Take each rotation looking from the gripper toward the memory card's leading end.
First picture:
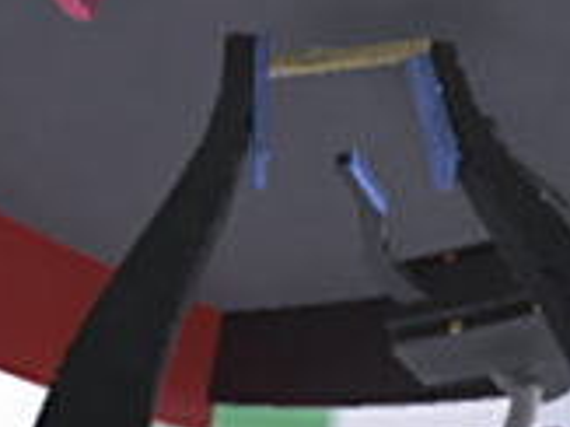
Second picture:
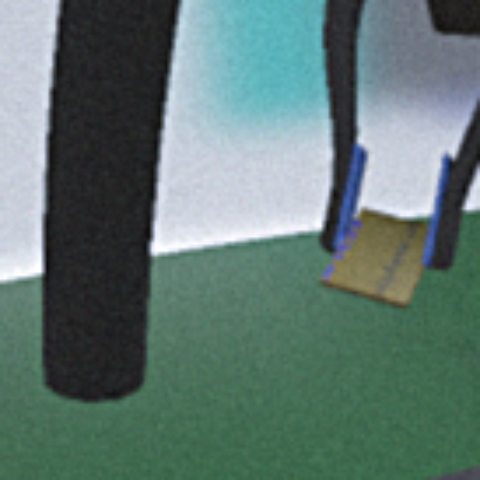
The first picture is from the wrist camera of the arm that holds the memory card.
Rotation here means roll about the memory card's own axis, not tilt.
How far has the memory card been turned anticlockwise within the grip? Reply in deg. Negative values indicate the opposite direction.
9
